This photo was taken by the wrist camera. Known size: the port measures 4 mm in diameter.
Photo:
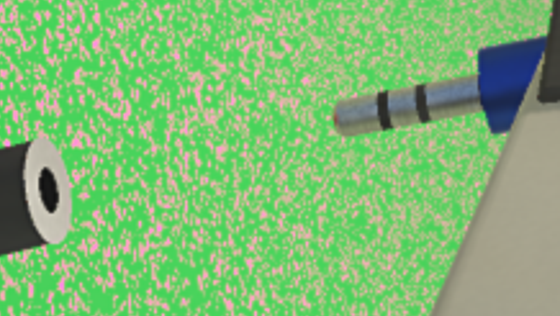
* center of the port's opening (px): (48, 190)
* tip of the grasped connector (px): (336, 119)
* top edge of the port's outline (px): (44, 167)
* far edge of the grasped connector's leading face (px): (338, 119)
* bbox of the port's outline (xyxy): [38, 167, 58, 213]
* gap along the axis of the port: 23.6 mm
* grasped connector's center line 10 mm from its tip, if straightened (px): (441, 93)
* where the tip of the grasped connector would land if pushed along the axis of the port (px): (86, 181)
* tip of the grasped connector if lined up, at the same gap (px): (310, 125)

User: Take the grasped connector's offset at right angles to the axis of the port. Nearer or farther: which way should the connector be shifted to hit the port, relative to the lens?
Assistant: Nearer

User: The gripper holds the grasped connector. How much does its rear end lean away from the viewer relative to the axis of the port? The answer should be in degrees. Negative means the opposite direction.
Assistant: 3

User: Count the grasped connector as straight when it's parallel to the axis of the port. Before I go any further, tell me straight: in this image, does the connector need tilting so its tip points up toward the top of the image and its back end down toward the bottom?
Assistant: No
